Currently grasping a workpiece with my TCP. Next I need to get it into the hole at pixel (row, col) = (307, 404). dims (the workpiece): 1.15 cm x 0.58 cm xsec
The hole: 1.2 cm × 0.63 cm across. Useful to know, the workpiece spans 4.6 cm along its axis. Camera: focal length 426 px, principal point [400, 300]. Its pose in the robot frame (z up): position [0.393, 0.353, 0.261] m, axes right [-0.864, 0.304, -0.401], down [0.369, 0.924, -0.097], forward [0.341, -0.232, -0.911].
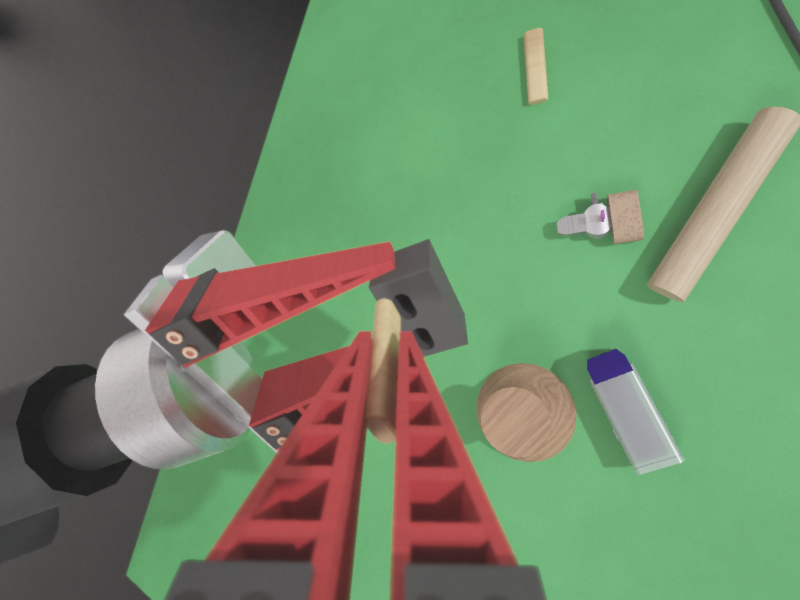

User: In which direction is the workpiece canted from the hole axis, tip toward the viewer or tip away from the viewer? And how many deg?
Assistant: away, 0.7 degrees
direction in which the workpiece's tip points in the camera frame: [0.02, -0.61, 0.79]

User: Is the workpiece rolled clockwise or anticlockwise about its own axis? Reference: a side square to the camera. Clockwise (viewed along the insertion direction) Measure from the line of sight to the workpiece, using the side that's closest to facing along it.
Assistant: anticlockwise
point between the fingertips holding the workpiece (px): [385, 351]

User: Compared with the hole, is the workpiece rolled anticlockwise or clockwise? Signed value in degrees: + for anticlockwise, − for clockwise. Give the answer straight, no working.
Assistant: -1.0

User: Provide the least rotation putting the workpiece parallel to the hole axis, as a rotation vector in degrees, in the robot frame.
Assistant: [0, 1, -1]
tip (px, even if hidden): [388, 310]
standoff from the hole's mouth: 9 mm

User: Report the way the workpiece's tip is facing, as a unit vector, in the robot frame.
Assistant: [0.03, -0.75, -0.67]

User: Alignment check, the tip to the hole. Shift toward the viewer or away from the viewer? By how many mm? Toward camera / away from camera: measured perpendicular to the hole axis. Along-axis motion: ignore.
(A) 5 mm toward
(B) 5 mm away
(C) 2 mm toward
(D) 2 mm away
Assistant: B
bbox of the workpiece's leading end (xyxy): [377, 299, 398, 321]
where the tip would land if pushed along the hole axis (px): [389, 294]

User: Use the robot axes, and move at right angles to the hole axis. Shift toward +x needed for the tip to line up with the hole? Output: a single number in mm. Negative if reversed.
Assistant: -2

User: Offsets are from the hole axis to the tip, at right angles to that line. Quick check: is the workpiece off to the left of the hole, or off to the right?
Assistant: It's off to the left.

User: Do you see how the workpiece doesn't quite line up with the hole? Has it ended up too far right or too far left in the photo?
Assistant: It's ended up too far left.

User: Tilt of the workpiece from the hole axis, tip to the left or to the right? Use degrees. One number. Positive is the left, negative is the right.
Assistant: 1.5

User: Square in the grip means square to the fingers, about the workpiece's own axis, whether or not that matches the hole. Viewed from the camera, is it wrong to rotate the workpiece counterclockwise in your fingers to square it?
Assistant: Yes
